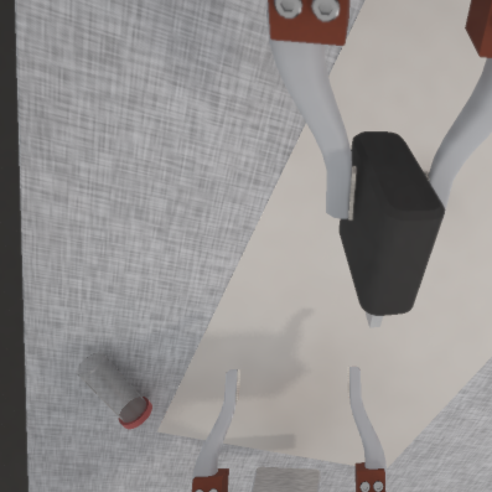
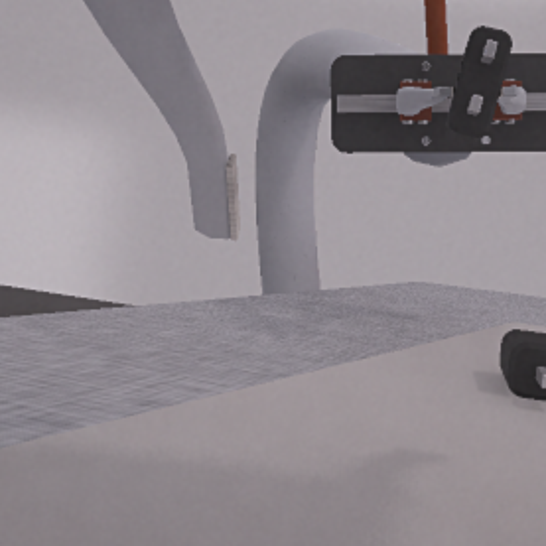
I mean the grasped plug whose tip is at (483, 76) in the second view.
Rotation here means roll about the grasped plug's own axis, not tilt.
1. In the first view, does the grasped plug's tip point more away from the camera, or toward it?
Away
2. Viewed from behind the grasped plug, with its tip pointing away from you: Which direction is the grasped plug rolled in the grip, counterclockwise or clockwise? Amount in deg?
Counterclockwise, 14.6 degrees
